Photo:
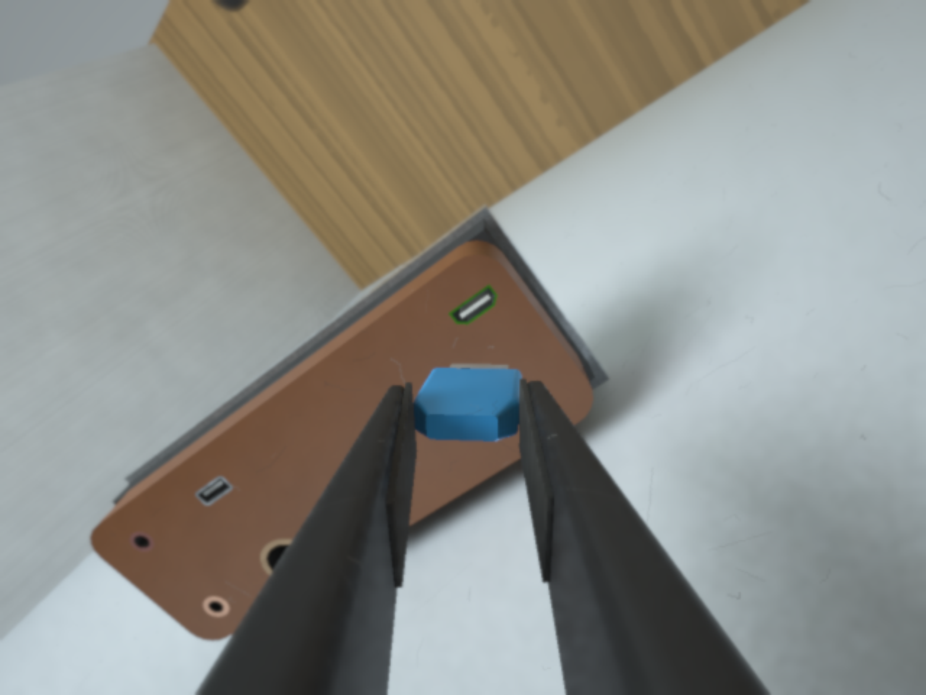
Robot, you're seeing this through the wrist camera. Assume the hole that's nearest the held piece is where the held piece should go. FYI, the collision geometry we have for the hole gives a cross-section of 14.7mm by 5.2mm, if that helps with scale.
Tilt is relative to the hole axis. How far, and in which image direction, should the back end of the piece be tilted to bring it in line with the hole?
6° to the right
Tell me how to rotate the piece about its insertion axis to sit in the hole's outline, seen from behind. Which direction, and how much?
Counterclockwise, 35 degrees
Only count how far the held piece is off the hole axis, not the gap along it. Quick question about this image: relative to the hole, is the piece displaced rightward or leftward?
It's displaced rightward.
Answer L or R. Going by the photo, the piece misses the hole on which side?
R
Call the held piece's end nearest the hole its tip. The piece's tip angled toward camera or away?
away
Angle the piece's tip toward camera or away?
toward
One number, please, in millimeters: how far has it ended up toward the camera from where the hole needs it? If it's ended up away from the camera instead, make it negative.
-2.0 mm
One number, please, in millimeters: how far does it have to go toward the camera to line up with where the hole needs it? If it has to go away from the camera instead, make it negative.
+2.0 mm
